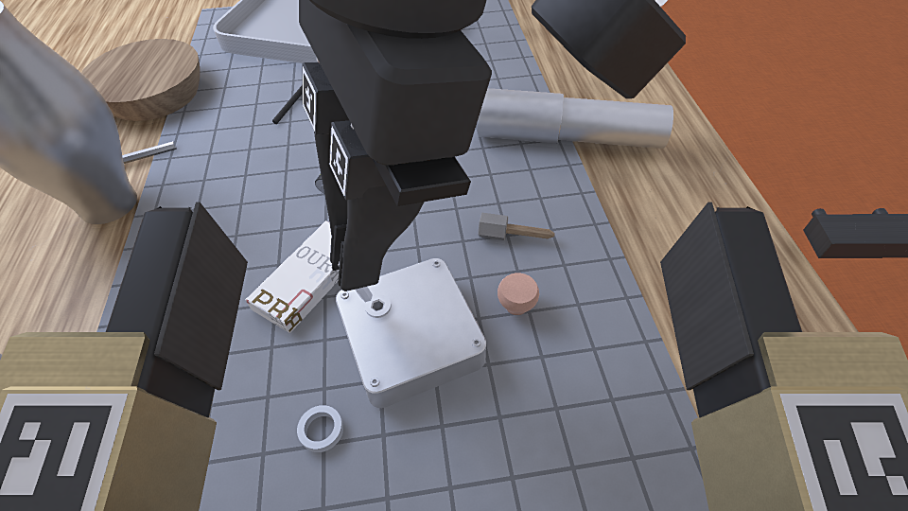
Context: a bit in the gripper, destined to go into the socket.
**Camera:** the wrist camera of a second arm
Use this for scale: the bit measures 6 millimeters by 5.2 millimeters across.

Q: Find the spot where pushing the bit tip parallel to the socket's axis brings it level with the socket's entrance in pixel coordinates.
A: [369, 307]

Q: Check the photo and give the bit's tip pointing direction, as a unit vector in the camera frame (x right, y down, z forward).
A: [0.05, 0.38, 0.92]

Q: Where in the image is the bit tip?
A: [367, 296]

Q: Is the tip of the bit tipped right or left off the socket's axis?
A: Right

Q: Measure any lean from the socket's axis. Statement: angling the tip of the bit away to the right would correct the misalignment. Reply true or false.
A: false

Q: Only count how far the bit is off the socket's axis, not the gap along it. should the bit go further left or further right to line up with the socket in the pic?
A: further right

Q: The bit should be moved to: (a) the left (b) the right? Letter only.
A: b

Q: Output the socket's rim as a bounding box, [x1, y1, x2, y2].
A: [372, 300, 383, 309]

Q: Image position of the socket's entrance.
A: [377, 305]

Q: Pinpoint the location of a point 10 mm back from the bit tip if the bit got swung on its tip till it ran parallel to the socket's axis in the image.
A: [363, 285]

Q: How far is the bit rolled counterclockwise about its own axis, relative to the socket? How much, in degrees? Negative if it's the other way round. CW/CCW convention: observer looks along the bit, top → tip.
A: -6

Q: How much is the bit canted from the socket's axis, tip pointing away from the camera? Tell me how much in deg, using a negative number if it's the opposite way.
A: 15
